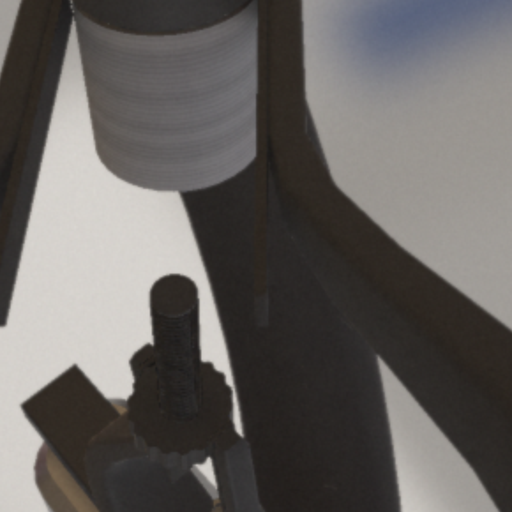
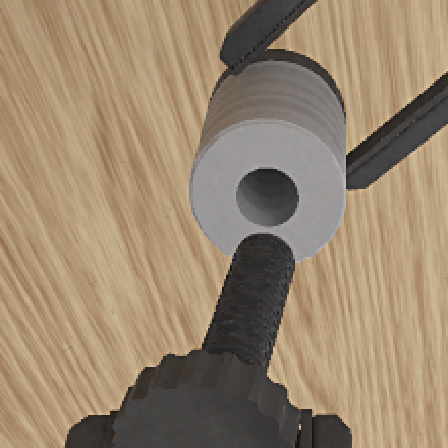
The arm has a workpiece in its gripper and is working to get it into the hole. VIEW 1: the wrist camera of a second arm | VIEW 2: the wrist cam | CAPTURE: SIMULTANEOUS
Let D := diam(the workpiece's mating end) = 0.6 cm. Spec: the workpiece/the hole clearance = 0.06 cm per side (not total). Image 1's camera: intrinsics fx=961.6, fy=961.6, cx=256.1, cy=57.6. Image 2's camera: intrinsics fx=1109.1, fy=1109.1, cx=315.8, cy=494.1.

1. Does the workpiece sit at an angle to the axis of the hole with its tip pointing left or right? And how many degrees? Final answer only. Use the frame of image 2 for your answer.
Right, 6°
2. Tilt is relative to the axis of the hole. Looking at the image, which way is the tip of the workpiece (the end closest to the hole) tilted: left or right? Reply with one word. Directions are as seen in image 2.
right
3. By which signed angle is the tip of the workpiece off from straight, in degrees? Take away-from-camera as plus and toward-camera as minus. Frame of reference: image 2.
-3°
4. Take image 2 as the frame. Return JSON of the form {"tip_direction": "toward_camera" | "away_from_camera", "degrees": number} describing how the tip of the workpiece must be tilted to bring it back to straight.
{"tip_direction": "away_from_camera", "degrees": 3}
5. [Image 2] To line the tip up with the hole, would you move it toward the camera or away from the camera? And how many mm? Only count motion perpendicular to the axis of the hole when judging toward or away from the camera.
Away, 3.8 mm
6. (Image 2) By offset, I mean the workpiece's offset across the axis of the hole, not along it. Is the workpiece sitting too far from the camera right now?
No
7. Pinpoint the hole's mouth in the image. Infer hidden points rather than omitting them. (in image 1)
(180, 134)
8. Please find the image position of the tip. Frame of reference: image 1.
(173, 293)
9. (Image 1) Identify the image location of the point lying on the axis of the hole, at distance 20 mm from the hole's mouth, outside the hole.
(191, 262)
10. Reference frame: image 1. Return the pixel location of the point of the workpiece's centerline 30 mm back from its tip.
(181, 417)
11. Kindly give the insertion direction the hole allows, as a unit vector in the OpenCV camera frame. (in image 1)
[-0.02, -0.80, -0.60]
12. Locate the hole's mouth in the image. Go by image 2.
(267, 197)
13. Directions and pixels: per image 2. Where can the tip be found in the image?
(265, 259)
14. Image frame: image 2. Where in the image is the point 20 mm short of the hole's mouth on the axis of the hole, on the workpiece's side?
(257, 285)
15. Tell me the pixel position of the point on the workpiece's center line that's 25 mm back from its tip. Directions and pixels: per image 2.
(215, 419)
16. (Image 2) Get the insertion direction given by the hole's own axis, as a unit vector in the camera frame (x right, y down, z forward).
[0.02, -0.64, 0.77]
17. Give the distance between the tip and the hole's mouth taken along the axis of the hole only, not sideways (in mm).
21.6 mm
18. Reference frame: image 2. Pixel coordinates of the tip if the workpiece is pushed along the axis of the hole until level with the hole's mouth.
(276, 166)
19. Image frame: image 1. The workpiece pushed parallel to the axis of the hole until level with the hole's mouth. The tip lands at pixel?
(158, 155)
